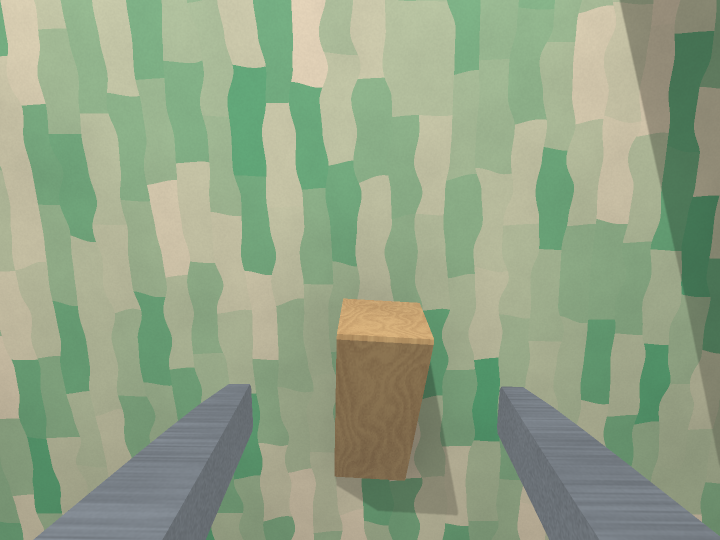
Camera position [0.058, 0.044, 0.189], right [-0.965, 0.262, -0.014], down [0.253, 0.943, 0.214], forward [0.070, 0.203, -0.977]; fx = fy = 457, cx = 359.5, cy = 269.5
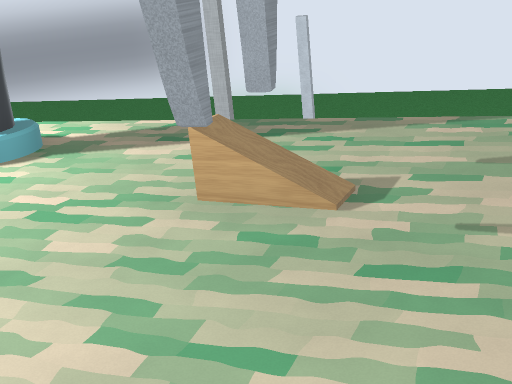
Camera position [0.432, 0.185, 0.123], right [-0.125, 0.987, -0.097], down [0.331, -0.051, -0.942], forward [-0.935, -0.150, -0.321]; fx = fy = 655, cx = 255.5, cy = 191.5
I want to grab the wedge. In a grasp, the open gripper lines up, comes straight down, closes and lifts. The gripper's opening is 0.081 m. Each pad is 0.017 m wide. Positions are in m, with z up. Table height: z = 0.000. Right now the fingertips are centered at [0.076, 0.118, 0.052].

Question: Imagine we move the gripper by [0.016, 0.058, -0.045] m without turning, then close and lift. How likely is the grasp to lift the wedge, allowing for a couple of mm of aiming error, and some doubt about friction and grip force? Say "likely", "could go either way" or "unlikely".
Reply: could go either way
